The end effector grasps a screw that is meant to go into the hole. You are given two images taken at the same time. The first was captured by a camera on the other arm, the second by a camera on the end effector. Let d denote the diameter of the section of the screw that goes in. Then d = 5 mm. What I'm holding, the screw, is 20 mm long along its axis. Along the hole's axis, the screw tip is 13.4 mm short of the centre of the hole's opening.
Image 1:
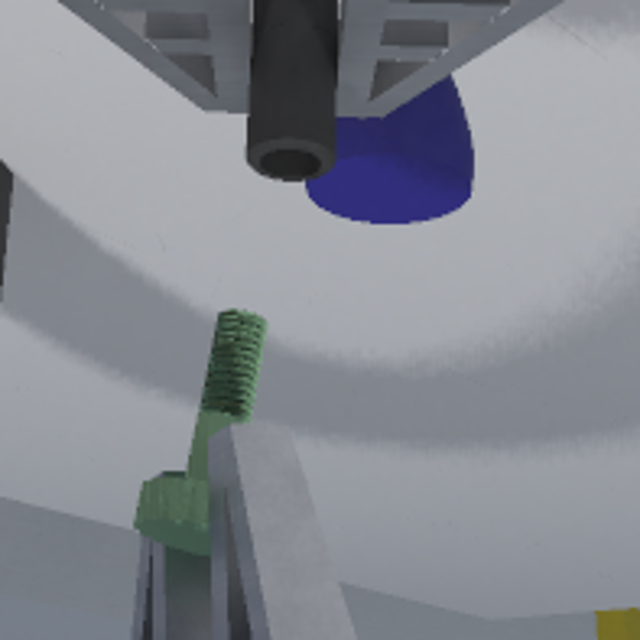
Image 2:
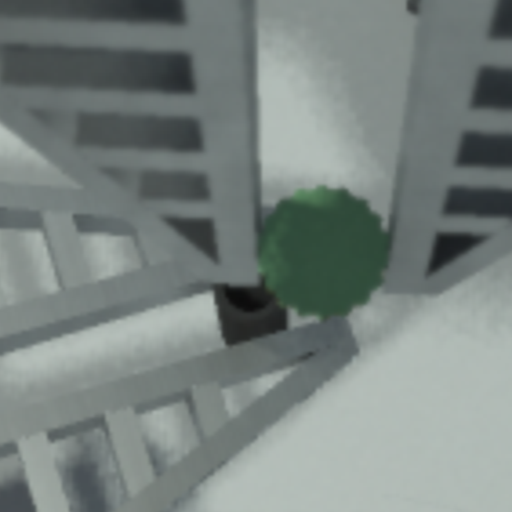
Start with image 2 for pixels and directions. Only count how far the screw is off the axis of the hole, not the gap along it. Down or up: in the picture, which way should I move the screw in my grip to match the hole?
up
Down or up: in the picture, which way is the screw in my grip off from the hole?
down
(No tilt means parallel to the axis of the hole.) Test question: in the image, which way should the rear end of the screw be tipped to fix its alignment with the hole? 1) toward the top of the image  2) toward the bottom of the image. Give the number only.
1
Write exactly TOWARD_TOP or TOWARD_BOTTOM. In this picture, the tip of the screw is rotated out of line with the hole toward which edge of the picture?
TOWARD_TOP
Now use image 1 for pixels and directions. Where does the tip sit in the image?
(243, 319)
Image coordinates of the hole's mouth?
(290, 163)
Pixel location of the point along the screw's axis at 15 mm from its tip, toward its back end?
(212, 478)
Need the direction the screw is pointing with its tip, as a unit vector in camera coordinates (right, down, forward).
[0.20, -0.84, 0.50]
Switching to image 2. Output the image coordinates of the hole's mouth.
(250, 286)
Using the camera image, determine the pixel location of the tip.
(314, 274)
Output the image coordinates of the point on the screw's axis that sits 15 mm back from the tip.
(320, 257)
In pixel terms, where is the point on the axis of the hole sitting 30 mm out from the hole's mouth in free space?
(242, 214)
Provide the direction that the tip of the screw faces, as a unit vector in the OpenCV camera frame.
[0.04, 0.11, 0.99]
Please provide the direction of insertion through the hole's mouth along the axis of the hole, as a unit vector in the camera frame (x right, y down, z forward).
[0.06, 0.24, 0.97]
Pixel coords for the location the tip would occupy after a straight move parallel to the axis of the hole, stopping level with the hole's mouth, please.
(312, 301)
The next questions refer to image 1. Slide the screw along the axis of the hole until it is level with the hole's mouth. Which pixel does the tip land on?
(249, 189)
